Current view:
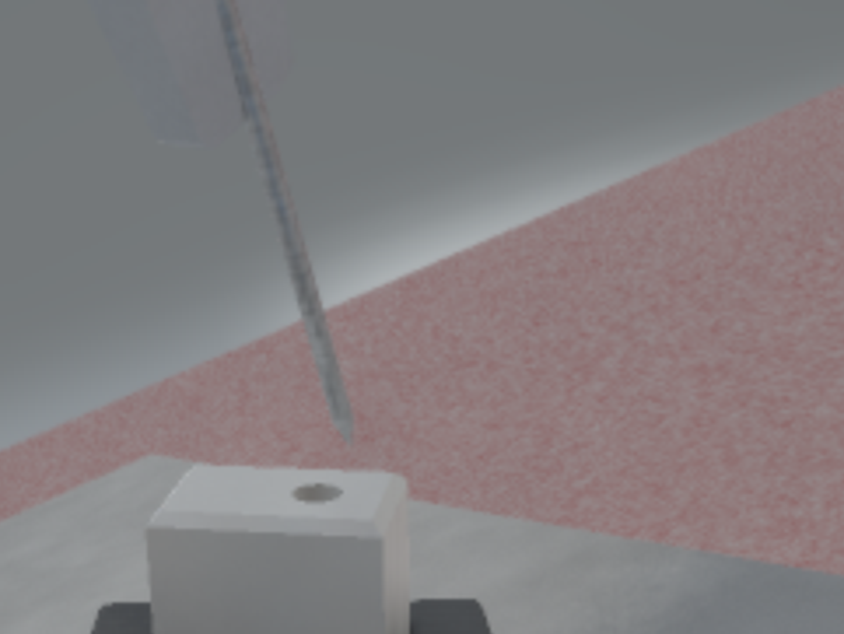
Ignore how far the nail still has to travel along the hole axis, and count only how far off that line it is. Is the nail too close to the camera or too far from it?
Too far
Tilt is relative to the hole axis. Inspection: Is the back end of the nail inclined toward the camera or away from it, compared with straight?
The back end is inclined 16.2° toward the camera.
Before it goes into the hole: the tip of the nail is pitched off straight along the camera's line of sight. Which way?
Away from the lens
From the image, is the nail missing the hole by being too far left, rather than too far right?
No
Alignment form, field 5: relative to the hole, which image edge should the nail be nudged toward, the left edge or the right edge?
Left edge
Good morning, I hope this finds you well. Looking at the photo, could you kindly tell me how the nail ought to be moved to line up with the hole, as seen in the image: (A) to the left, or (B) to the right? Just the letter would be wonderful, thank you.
A
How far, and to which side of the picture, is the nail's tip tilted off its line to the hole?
12.0° to the right
